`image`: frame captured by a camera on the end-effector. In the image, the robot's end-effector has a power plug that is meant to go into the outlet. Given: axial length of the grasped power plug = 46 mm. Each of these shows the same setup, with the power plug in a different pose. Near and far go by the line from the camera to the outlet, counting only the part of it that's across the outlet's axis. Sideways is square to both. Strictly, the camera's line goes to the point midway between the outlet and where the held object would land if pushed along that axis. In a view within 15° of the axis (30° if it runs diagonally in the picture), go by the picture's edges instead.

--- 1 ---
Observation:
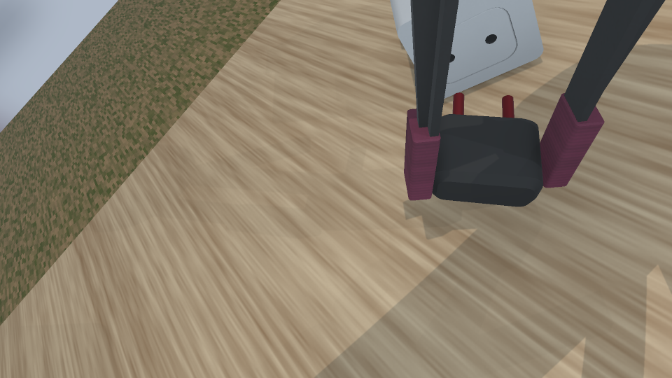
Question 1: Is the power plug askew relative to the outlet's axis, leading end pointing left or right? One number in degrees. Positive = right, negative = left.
14
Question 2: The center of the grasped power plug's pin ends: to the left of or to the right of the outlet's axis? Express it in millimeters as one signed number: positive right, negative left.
-1.5
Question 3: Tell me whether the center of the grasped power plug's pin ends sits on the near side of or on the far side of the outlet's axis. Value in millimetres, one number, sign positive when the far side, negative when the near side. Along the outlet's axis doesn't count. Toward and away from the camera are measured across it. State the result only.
-1.2

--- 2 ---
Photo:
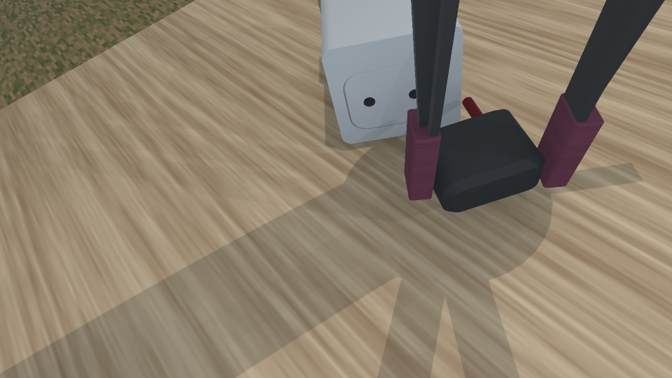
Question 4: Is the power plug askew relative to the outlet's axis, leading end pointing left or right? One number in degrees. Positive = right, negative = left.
-11
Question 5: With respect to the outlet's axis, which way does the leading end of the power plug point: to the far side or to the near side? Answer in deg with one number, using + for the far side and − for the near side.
-4
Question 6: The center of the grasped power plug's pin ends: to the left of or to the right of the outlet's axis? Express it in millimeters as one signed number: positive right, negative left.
20.0
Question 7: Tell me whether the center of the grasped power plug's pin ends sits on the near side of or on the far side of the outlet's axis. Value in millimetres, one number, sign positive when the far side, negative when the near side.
9.1

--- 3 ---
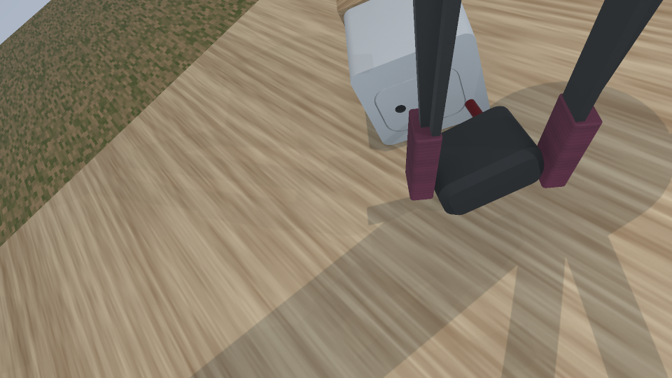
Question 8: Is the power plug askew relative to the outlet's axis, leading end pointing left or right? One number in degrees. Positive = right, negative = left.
-10
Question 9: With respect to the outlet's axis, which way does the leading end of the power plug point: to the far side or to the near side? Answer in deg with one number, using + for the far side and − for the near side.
7
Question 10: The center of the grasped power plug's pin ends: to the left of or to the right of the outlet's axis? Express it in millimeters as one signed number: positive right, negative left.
10.3
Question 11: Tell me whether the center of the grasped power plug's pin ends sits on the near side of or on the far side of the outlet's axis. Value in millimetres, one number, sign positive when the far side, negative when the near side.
-3.1

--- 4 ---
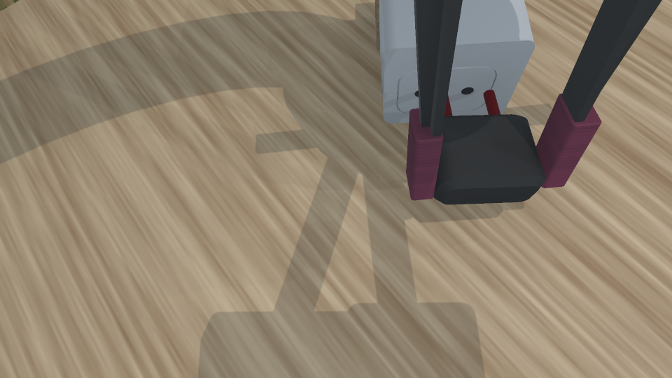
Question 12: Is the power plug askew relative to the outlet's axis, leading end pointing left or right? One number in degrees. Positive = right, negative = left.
-4
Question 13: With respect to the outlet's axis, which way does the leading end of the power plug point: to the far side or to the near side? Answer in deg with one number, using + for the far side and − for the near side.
2
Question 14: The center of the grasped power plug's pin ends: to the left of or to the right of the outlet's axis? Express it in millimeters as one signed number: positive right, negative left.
8.2
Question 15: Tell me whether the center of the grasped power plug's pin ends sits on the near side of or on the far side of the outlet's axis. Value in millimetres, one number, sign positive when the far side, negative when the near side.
-1.5

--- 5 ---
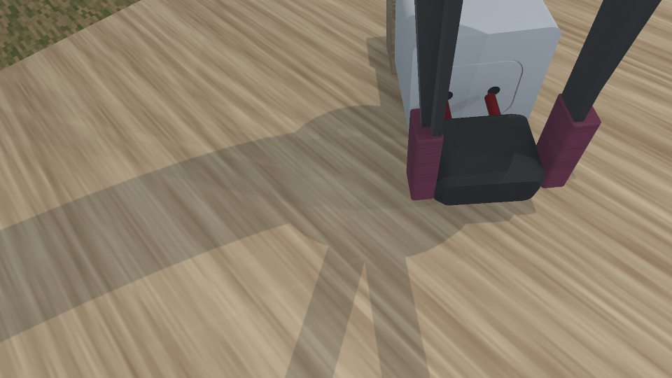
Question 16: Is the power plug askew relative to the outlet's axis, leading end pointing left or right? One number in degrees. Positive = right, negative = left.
3
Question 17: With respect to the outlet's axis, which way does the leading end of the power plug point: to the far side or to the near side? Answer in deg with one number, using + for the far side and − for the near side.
-2
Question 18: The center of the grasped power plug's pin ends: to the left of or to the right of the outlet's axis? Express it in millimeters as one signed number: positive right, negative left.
-2.1

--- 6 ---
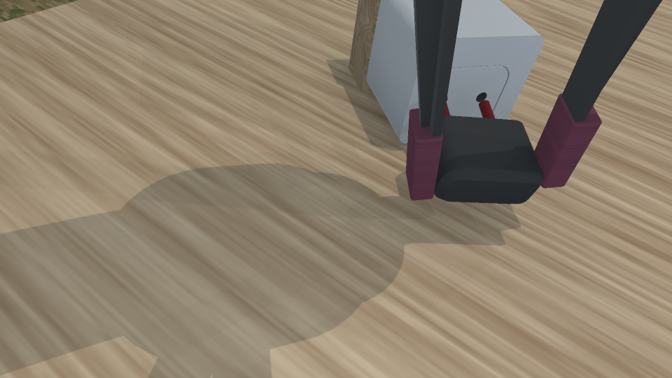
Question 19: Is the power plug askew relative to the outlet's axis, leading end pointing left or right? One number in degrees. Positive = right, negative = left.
14
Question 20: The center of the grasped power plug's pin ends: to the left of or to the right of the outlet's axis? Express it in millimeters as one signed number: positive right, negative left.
-0.7
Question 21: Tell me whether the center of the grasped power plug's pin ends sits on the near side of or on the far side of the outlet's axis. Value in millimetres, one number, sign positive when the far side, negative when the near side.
-3.7

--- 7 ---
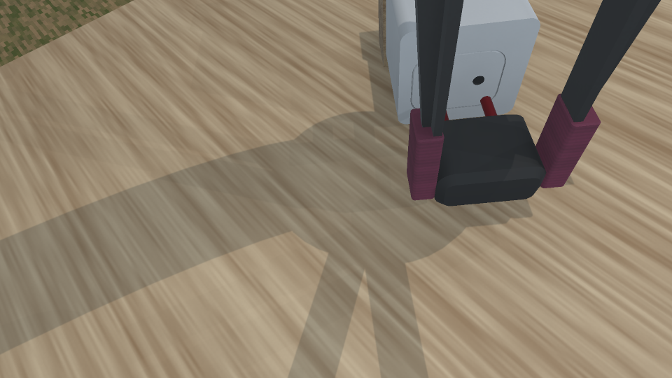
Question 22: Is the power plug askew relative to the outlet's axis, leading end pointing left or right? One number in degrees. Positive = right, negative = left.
0
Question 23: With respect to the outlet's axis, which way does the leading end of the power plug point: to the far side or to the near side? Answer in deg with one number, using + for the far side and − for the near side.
0
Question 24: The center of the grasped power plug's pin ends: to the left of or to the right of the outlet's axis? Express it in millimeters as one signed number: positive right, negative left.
0.0
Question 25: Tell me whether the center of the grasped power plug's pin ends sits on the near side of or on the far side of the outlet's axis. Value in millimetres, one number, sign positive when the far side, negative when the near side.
0.0

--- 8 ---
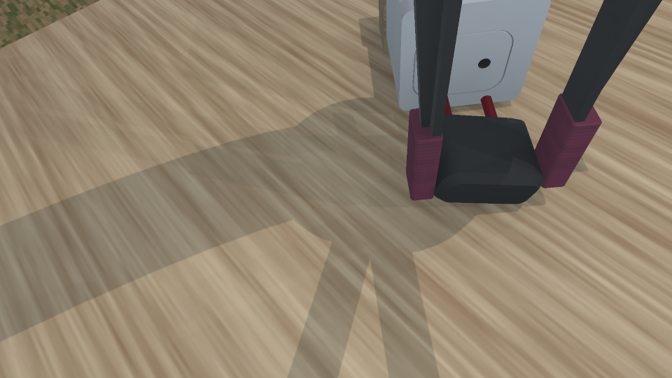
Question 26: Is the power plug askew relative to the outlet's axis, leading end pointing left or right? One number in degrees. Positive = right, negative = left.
2
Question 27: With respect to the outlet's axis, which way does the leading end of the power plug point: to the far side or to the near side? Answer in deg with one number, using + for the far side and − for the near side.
-4
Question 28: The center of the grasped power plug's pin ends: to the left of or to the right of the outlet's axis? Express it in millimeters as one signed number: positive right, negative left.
-2.5
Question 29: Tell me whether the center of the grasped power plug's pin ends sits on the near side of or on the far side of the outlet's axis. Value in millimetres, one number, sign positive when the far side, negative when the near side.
6.9
